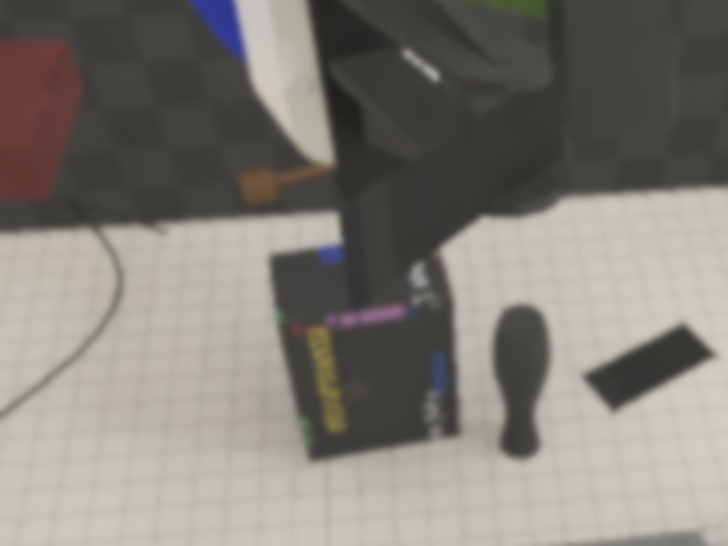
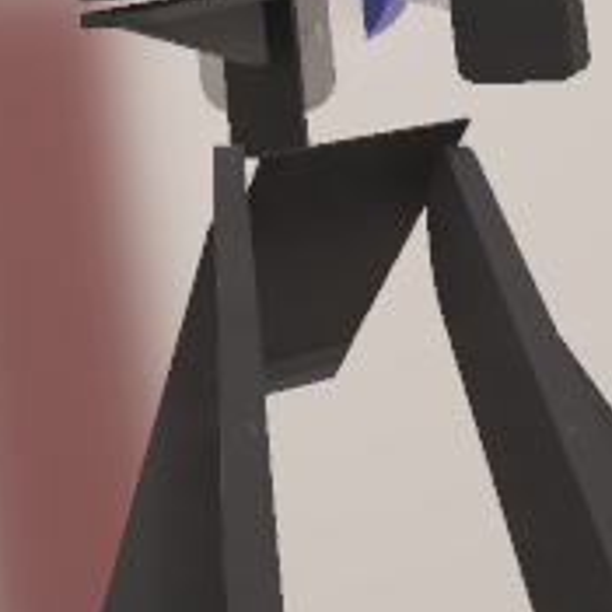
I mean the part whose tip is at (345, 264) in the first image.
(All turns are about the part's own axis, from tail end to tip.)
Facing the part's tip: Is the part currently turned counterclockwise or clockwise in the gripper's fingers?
Clockwise

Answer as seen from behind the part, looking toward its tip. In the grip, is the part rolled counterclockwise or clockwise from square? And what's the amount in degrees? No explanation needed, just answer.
Counterclockwise, 18°

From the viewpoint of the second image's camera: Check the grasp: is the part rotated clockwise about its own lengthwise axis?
No

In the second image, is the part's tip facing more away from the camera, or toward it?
Away

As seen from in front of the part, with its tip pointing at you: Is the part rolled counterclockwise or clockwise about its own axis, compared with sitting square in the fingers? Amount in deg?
Clockwise, 18°
